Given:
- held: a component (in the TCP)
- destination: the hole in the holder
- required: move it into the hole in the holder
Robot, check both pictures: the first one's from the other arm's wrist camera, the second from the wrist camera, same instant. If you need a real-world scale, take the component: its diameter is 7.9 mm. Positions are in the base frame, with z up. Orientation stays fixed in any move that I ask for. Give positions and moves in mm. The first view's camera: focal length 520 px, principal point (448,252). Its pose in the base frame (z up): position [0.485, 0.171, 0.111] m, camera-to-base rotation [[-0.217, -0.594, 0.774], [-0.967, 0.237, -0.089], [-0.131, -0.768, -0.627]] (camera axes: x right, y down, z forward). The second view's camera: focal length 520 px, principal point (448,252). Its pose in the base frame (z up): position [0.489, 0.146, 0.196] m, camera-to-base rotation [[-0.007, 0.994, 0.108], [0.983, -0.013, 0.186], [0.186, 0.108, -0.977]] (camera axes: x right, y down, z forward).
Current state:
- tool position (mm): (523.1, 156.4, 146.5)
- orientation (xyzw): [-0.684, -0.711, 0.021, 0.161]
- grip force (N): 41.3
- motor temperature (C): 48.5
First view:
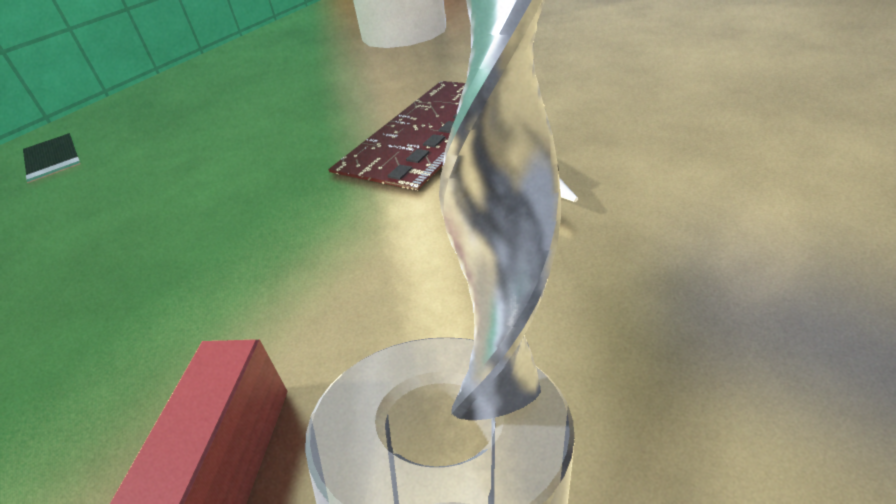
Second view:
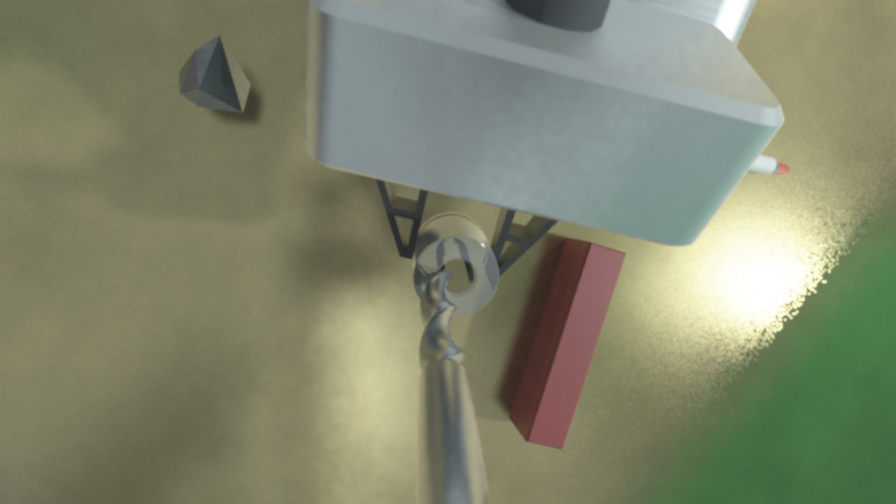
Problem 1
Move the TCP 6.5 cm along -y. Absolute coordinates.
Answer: (523.1, 91.4, 146.5)

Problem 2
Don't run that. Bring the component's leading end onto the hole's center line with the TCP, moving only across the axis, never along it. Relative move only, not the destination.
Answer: (-0.1, 4.7, 0.7)
